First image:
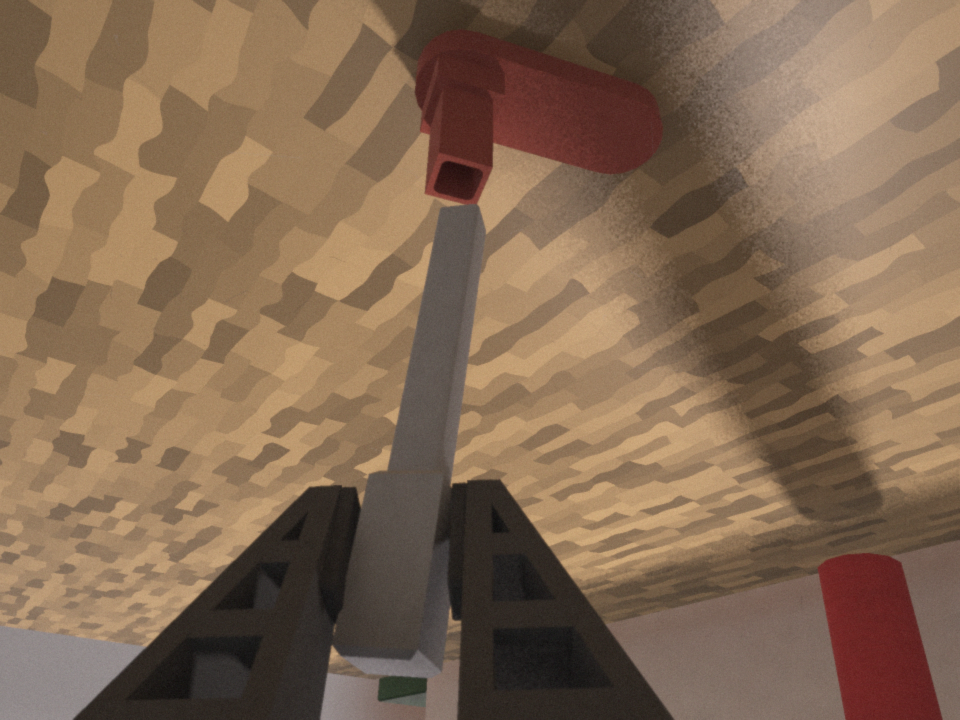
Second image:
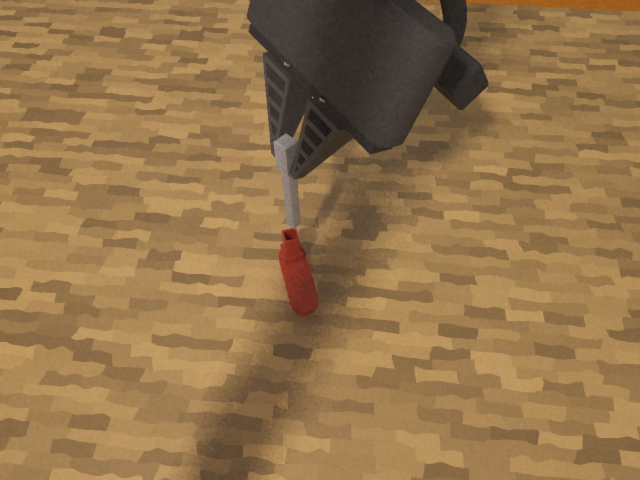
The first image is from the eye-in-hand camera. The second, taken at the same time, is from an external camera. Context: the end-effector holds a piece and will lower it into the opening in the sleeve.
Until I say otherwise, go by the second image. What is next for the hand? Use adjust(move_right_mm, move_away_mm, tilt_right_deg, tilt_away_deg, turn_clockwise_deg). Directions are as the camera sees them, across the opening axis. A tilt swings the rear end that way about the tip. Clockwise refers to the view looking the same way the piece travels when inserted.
adjust(-3.4, 0.0, 1, -5, 31)
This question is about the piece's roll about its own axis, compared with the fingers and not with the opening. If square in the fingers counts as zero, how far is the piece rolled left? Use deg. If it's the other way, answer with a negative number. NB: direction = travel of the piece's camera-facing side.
-10
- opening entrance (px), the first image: (458, 181)
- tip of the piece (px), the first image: (463, 221)
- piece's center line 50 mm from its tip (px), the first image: (423, 451)
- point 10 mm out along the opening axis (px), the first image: (456, 215)
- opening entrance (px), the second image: (290, 234)
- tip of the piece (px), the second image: (294, 223)
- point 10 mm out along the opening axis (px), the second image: (289, 227)
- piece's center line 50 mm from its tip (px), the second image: (289, 175)
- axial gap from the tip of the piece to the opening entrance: 14.7 mm
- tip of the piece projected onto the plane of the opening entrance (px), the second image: (294, 234)
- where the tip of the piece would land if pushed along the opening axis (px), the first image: (465, 169)
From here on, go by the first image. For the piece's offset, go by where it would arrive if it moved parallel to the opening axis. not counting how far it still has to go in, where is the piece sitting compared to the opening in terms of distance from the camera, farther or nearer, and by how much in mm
nearer, 3.2 mm
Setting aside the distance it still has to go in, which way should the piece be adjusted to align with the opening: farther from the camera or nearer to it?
Farther
